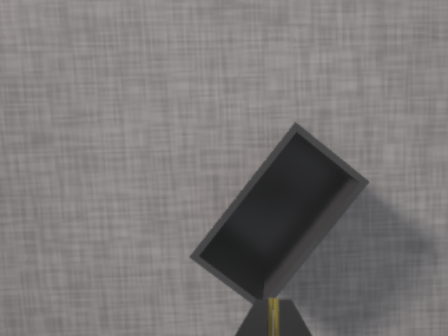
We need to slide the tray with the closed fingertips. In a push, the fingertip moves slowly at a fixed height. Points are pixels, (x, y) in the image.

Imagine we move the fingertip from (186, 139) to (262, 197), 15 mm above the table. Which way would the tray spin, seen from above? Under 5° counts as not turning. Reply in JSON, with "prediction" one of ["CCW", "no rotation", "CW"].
{"prediction": "no rotation"}
